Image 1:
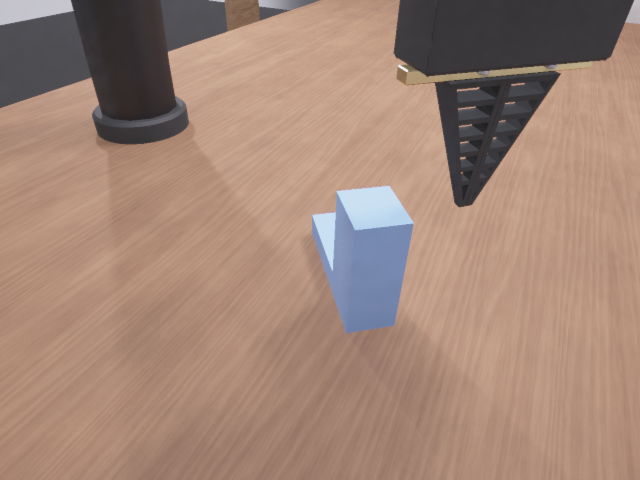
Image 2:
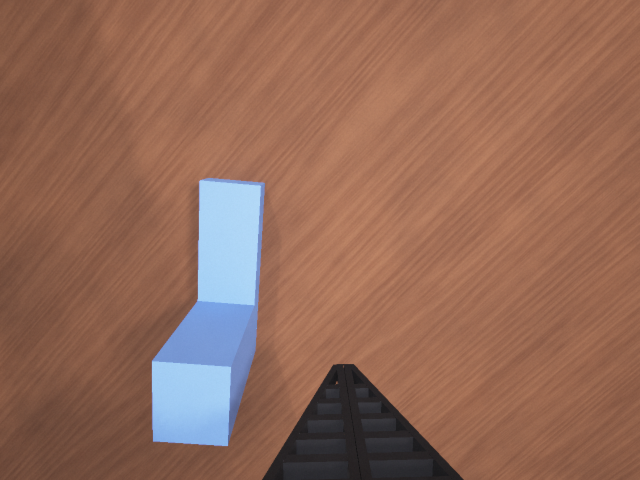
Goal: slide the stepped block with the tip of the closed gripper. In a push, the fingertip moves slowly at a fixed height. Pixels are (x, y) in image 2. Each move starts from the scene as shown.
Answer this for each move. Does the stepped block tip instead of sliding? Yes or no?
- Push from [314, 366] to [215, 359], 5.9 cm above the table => Yes
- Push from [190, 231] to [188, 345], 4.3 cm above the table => No
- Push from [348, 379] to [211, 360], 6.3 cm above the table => Yes
